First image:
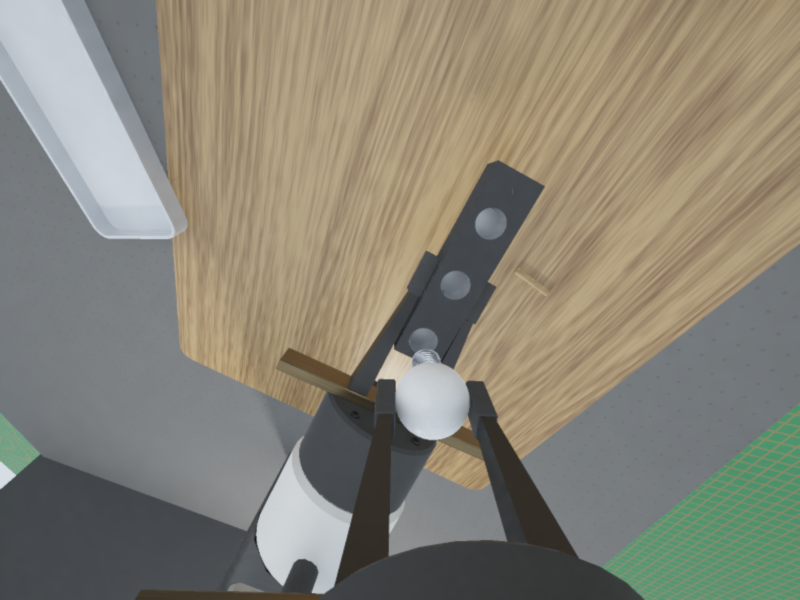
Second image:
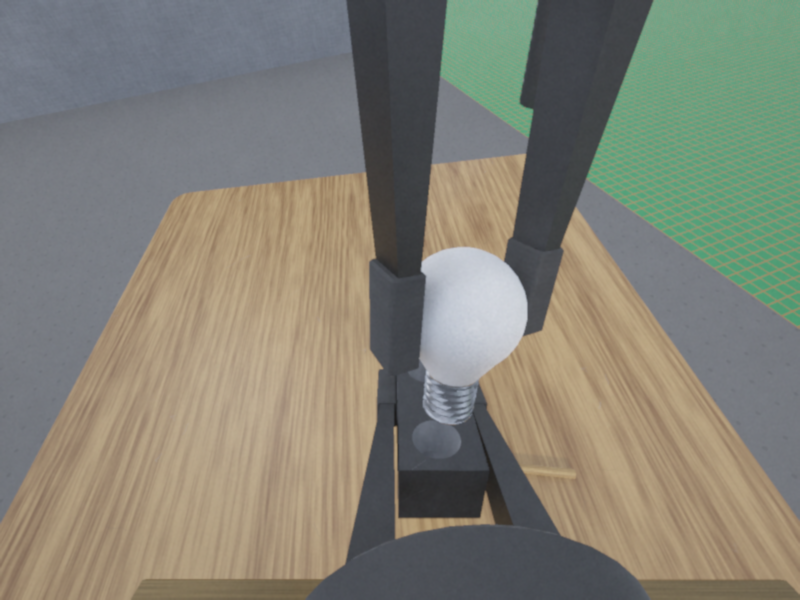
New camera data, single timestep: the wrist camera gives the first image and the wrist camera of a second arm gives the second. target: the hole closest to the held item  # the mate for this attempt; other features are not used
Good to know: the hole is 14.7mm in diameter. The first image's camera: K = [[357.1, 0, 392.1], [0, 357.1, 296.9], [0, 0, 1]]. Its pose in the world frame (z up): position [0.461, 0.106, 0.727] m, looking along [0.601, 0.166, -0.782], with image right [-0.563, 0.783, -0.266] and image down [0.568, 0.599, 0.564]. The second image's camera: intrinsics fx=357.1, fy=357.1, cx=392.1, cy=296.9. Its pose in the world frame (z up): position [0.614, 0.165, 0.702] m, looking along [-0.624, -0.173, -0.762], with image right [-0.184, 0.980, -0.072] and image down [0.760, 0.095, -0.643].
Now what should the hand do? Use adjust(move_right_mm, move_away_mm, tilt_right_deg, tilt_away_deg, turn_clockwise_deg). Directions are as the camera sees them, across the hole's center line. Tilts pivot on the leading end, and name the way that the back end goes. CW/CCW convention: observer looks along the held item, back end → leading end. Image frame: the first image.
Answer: adjust(0.4, -3.5, 1, -3, 0)
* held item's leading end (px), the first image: (425, 360)
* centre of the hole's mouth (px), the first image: (423, 341)
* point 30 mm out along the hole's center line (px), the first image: (428, 368)
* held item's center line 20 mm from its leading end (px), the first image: (429, 383)
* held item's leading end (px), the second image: (447, 407)
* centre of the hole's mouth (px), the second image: (436, 438)
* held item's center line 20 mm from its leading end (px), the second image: (455, 348)
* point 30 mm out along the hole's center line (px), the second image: (443, 357)
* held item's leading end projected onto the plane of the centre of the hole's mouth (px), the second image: (443, 446)
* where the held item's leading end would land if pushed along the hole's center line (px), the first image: (423, 347)
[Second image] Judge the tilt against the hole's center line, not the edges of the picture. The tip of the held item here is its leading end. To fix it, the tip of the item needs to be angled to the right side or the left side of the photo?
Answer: It needs to be angled to the right side.
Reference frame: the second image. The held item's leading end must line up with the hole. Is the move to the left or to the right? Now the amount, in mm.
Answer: 2.4 mm left
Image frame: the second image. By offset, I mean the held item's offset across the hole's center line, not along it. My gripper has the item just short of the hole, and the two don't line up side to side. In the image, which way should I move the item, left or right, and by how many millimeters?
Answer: Left, 2.4 mm
